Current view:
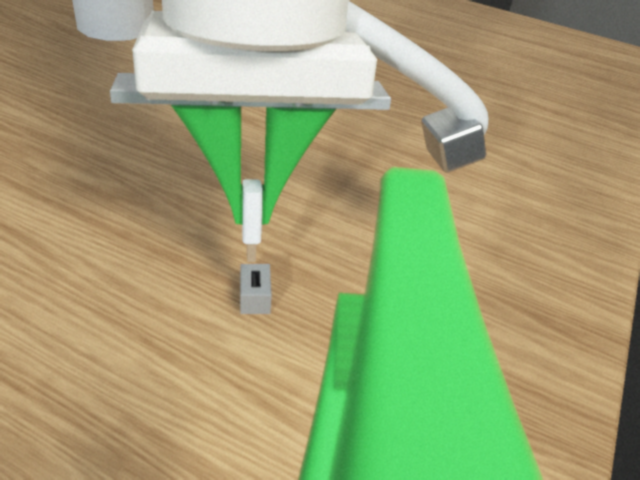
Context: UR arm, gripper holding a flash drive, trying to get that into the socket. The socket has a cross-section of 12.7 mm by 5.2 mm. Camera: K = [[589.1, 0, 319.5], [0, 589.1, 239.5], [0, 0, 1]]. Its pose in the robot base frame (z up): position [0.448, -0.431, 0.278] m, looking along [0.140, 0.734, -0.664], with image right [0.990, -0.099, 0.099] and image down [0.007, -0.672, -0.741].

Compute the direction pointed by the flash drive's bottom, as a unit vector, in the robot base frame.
[0.00, -0.16, -0.99]

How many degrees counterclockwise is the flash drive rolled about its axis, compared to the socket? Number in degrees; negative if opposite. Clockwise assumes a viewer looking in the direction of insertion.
2

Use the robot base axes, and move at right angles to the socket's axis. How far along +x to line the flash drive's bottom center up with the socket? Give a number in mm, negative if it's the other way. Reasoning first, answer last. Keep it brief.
Move right ≈ 2.9 mm, along [1.00, -0.04, 0.00]
Move farther from the camera ≈ -1.4 mm, along [0.04, 1.00, 0.00]
x: 2.9 × 1.0 + -1.4 × 0.04 = 2.8 mm
Final answer: 2.8

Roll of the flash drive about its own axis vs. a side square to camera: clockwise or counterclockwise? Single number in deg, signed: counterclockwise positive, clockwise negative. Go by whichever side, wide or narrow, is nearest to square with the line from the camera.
3

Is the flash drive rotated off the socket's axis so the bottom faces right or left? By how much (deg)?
0°

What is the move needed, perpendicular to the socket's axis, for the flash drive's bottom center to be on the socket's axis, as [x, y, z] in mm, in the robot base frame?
[2.9, -1.5, 0.0]

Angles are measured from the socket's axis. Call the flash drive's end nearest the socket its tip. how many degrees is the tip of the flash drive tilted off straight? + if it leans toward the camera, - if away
+9°

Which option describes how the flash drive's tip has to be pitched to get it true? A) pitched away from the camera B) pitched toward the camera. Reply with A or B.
A

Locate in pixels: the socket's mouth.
(255, 278)

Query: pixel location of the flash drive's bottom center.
(250, 255)

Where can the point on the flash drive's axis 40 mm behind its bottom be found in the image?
(252, 188)

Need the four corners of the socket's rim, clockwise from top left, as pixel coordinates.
(250, 270), (260, 270), (260, 287), (251, 287)

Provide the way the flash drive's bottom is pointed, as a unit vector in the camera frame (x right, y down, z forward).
[-0.08, 0.84, 0.54]

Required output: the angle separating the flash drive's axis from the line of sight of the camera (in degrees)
55°

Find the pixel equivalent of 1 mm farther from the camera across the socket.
1.3

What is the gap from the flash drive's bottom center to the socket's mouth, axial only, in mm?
16.0 mm

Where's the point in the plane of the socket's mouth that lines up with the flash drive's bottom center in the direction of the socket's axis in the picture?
(250, 277)

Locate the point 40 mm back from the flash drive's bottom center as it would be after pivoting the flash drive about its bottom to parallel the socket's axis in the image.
(252, 195)

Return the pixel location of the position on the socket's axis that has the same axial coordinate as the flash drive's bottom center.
(256, 257)
